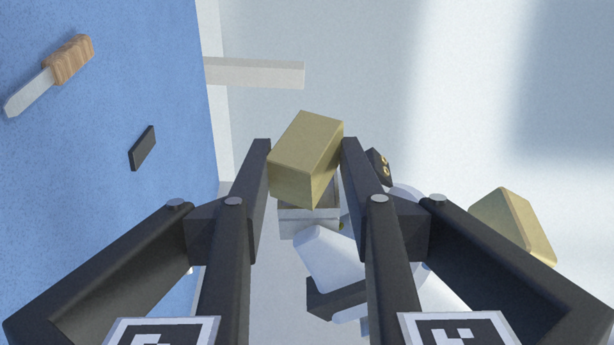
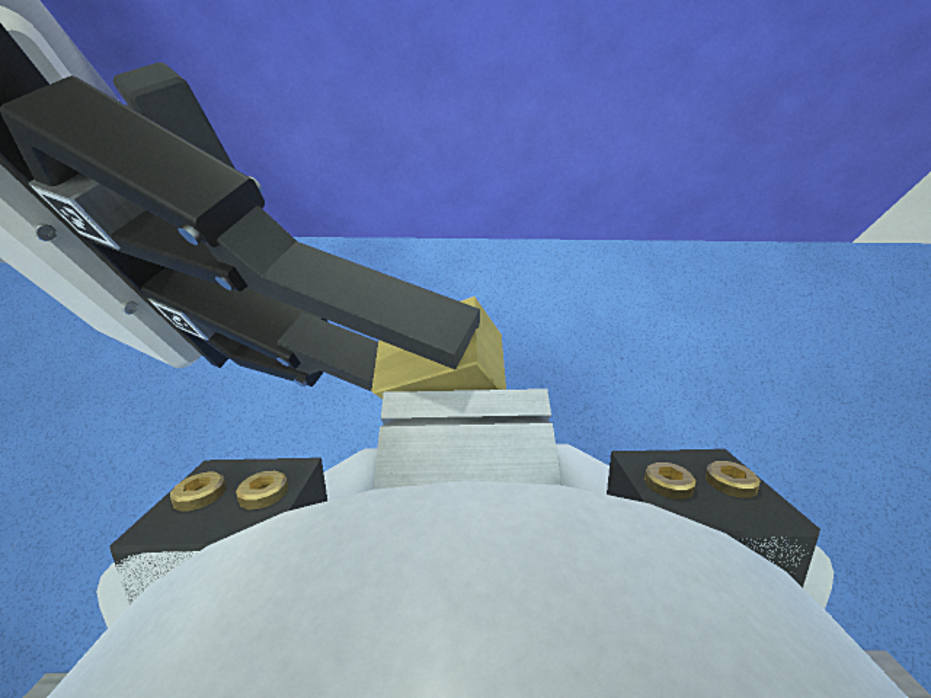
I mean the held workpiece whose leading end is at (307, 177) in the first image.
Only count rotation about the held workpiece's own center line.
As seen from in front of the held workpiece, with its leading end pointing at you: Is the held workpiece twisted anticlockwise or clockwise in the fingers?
Anticlockwise
